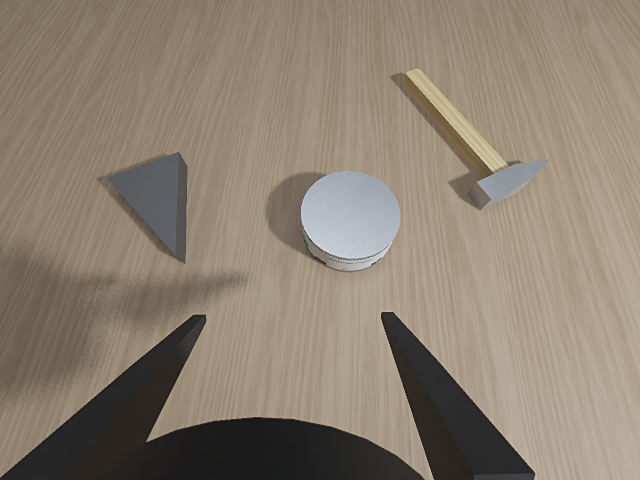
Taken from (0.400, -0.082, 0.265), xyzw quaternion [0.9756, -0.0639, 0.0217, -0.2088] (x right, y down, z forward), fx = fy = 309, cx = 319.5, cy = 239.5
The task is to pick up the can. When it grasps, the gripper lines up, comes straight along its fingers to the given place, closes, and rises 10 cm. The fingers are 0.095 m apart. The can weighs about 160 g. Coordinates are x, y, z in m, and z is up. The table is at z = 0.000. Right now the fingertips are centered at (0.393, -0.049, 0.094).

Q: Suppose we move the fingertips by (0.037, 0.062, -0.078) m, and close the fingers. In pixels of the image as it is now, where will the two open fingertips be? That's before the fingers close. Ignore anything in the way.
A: (279, 255) and (390, 254)

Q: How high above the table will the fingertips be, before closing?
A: 0.017 m

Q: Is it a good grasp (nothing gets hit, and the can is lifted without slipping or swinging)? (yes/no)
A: no

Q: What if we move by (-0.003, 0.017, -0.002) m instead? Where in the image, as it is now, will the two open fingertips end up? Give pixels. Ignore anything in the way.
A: (201, 289) and (368, 287)

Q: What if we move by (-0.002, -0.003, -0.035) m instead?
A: (219, 331) and (367, 329)

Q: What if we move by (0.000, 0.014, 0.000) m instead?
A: (206, 293) and (376, 291)

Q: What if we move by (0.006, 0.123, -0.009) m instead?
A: (221, 148) and (351, 148)

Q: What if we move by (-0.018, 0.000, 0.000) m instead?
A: (171, 321) and (348, 319)

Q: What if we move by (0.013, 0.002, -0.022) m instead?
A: (239, 317) and (394, 315)

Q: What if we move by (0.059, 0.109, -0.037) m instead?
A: (297, 179) and (414, 179)

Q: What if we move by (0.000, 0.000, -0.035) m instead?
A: (223, 327) and (370, 325)
